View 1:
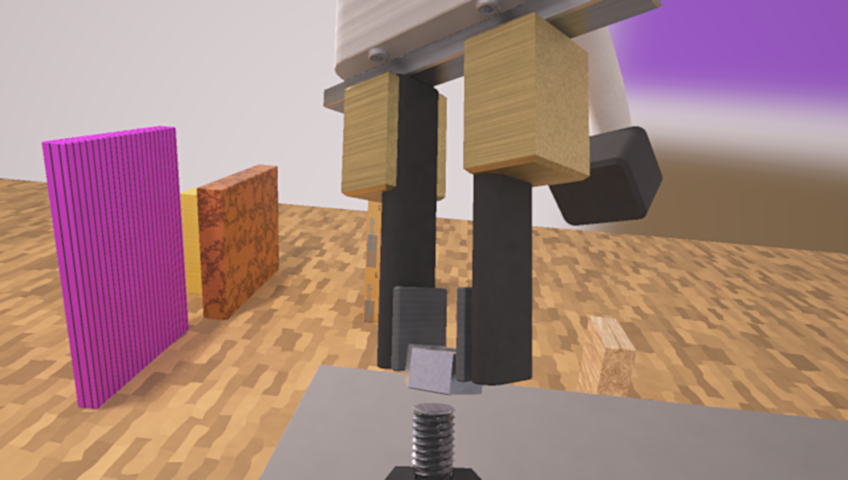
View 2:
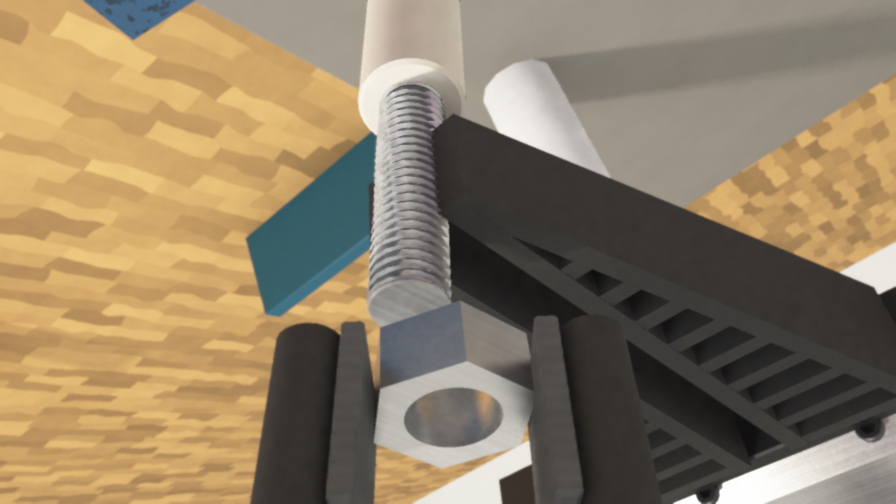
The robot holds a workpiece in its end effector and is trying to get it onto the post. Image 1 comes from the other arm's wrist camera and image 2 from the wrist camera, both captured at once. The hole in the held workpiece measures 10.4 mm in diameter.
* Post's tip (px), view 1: (433, 406)
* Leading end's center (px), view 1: (441, 388)
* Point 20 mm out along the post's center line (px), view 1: (435, 319)
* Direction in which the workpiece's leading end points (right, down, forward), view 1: [-0.11, 0.99, -0.12]
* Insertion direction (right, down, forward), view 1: [-0.02, 0.99, -0.11]
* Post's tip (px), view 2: (408, 309)
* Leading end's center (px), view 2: (447, 356)
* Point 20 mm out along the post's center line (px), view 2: (406, 469)
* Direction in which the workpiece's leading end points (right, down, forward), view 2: [-0.06, -0.67, 0.74]
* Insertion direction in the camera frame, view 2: [-0.01, -0.72, 0.69]
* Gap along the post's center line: 5.1 mm
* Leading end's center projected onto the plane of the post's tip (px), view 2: (447, 320)
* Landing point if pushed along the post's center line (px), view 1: (441, 411)
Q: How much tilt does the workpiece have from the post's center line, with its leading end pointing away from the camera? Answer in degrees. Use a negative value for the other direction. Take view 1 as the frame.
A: -1
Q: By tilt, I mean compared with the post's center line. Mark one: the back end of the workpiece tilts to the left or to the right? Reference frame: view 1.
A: right
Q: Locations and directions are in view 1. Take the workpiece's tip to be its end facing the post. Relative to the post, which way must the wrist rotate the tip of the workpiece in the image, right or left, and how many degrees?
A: Right, 5 degrees
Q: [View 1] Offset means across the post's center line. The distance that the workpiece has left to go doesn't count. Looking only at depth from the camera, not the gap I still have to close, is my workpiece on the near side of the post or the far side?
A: It's on the near side.
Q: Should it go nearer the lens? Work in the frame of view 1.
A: No
